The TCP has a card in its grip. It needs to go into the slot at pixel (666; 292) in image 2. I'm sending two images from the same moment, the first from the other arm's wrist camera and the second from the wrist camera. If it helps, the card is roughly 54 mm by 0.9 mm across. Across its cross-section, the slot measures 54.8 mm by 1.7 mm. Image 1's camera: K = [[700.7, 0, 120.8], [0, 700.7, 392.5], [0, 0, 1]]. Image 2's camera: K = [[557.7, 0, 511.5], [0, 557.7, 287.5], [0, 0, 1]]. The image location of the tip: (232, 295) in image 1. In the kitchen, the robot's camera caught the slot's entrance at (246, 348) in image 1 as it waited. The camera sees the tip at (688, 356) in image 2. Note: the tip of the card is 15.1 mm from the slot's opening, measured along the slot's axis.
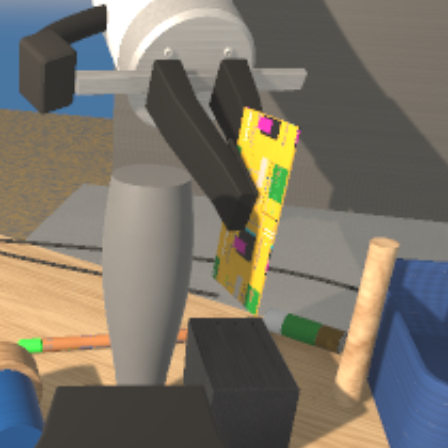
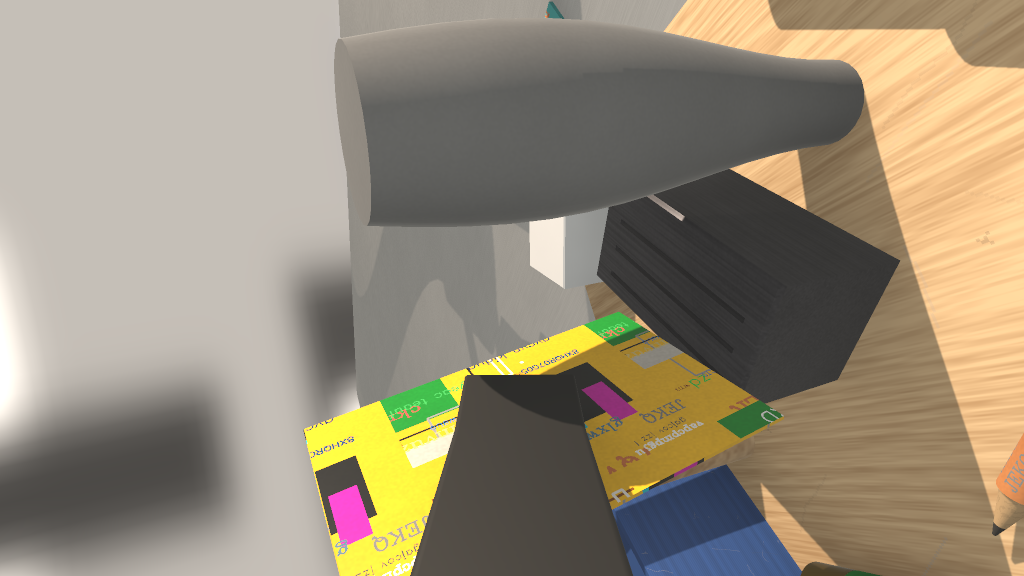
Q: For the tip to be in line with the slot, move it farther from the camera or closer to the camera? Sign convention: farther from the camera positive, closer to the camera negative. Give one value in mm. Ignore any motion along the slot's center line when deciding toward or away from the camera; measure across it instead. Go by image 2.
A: 21.8
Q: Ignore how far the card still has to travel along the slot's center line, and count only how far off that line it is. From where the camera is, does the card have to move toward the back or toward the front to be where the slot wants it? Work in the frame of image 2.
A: back
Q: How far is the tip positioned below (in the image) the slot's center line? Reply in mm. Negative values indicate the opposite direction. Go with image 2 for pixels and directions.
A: 17.3
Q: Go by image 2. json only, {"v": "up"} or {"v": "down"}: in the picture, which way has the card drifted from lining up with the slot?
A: {"v": "down"}
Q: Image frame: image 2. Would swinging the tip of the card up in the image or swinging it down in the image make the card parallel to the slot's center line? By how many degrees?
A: down, 7 degrees
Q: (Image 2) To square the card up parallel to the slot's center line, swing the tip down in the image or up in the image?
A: down
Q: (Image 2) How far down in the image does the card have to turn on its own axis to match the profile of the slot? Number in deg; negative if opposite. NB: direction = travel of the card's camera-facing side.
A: 11
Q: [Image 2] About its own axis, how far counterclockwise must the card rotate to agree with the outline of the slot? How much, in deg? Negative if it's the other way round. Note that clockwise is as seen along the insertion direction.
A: -11
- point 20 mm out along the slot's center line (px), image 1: (252, 311)
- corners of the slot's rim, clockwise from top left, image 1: (233, 322), (236, 322), (261, 377), (258, 377)
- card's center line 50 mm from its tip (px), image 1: (253, 196)
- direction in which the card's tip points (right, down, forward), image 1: [-0.12, 0.87, 0.48]
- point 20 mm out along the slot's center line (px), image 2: (607, 305)
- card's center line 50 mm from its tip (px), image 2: (500, 437)
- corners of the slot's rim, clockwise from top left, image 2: (617, 246), (731, 346), (730, 352), (616, 250)
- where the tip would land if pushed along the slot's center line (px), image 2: (736, 343)
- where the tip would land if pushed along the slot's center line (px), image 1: (229, 321)
